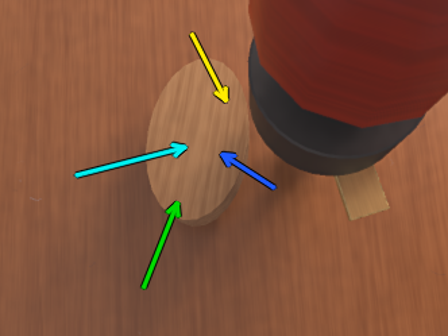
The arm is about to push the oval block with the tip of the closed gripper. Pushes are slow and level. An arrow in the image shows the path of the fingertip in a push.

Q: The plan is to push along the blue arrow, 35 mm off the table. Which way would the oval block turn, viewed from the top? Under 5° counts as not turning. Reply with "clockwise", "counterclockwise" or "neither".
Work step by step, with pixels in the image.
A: The push goes from [273, 187] to [222, 154].
In the image, it goes mostly left.
The center of mass is at [201, 144]. Projected to the push's height, it's at [198, 139].
The push's line passes through the center of mass.
Pushing left, through the center of mass, slides it with almost no turn.
Answer: neither
